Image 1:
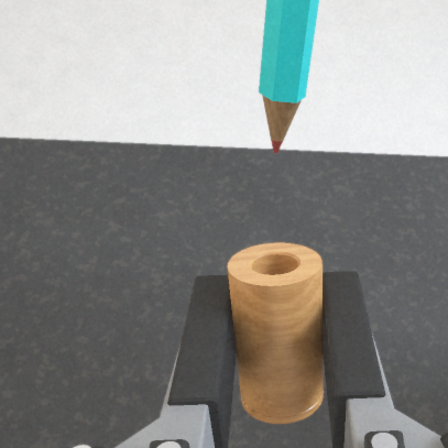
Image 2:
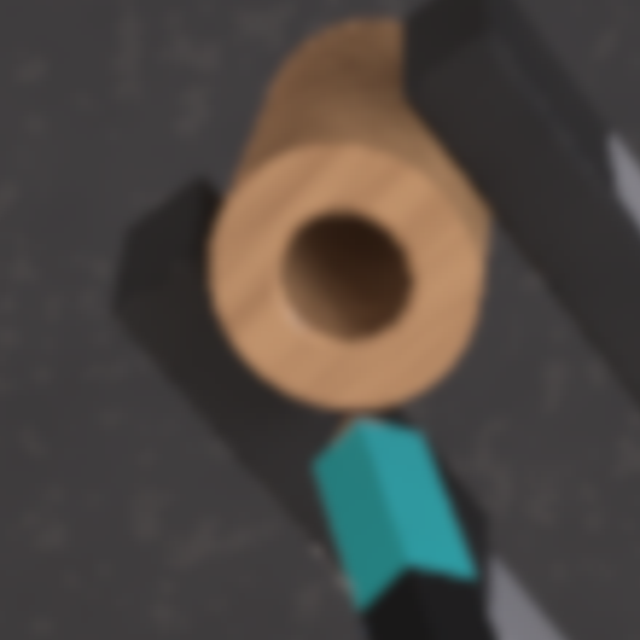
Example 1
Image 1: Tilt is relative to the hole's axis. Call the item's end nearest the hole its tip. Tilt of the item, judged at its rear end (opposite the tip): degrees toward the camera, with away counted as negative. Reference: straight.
9°

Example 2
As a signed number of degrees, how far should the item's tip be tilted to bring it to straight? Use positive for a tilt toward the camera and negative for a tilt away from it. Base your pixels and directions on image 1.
+9°

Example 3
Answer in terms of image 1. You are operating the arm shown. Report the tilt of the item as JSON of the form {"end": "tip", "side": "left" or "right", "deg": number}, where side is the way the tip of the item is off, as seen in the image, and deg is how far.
{"end": "tip", "side": "left", "deg": 9}

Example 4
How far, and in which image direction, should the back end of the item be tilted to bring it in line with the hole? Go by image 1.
9° to the left

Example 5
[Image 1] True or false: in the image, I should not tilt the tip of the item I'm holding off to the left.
True

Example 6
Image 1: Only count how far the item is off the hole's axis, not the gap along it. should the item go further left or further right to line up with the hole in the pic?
further left

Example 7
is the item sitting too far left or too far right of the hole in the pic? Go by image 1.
too far right

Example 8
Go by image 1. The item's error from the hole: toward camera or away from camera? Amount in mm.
Toward camera, 3.0 mm.

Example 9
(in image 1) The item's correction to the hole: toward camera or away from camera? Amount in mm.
Away from camera, 3.0 mm.
